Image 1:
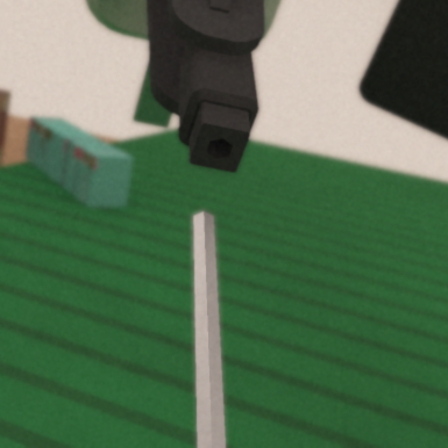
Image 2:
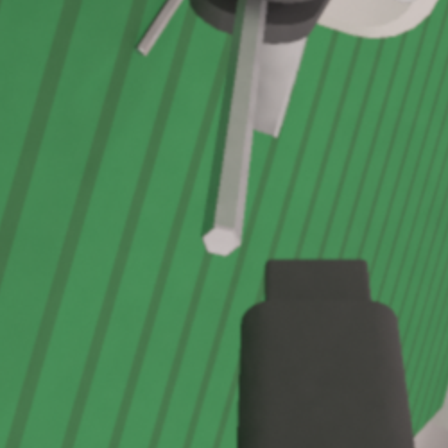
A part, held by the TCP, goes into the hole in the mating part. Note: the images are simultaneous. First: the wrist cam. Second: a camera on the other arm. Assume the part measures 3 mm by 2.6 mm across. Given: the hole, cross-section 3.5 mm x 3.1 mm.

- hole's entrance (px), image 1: (219, 148)
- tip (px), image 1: (203, 219)
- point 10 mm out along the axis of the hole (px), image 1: (222, 201)
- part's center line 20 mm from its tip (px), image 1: (207, 344)
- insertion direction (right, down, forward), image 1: [0.00, -0.58, 0.81]
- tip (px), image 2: (220, 241)
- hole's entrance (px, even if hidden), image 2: (315, 296)
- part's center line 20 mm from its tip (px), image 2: (239, 96)
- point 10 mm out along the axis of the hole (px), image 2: (311, 205)
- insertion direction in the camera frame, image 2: [0.00, 0.42, -0.91]
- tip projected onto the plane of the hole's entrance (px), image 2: (216, 301)
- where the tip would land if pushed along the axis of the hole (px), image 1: (202, 186)

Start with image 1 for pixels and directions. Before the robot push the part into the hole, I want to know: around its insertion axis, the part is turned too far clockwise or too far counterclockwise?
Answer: Too far counterclockwise

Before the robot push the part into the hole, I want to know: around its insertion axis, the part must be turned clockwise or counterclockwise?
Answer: Clockwise

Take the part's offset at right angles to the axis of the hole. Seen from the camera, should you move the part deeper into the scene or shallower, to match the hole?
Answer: Shallower

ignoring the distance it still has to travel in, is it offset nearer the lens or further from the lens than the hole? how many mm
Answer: further from the lens, 6.4 mm

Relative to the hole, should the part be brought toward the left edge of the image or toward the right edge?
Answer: It should be brought toward the right edge.

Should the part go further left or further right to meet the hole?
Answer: right

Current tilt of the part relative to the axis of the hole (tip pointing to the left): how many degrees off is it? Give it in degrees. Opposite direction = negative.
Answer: +1

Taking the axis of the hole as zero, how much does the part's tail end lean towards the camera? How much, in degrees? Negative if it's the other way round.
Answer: +3

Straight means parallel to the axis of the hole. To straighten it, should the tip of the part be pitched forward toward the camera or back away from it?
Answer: The tip should be pitched forward toward the camera.
